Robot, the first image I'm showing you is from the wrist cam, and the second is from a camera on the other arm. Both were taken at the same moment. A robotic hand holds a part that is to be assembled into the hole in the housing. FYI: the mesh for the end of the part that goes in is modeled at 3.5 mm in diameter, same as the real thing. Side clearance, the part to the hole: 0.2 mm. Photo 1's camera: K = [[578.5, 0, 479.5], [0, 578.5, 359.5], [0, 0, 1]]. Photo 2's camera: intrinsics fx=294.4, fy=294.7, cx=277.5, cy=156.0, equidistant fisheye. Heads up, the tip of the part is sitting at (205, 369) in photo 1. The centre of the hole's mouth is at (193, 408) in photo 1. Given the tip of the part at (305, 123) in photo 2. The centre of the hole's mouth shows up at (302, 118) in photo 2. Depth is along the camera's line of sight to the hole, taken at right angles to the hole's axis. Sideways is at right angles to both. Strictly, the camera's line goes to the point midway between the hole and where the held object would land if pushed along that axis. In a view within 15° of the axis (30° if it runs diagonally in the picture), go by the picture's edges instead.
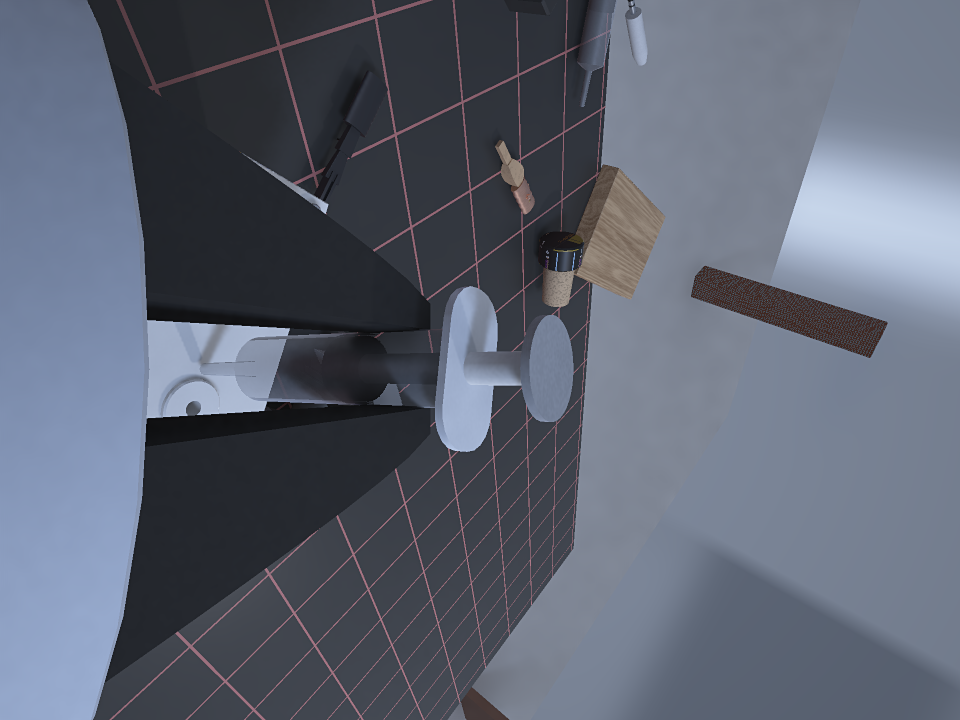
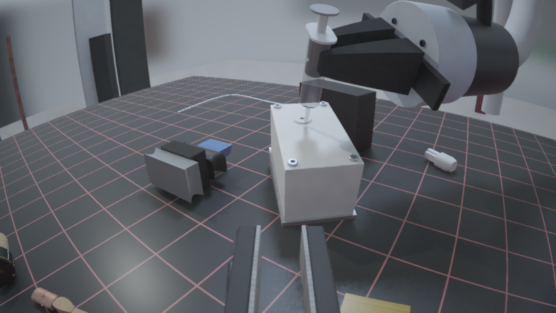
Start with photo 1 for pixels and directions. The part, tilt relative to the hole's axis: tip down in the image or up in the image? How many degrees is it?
12 degrees down
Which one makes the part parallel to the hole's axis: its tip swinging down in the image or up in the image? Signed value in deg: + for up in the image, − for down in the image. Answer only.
12
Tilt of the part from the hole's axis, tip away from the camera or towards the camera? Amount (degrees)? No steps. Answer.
5 degrees away
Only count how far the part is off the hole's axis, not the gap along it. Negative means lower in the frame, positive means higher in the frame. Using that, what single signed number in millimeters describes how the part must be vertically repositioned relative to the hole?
-9 mm
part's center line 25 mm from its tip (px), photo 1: (276, 368)
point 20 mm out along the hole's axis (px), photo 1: (246, 432)
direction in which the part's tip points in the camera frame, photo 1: [-0.86, 0.01, 0.52]
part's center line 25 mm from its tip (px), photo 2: (310, 97)
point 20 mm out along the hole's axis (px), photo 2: (303, 94)
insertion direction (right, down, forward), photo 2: [0.00, 0.81, 0.58]
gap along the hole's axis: 0 mm
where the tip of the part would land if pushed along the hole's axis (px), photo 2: (305, 124)
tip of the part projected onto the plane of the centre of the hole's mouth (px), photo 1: (203, 368)
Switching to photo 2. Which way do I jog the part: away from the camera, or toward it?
away
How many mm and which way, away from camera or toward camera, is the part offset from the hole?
9 mm toward the camera.
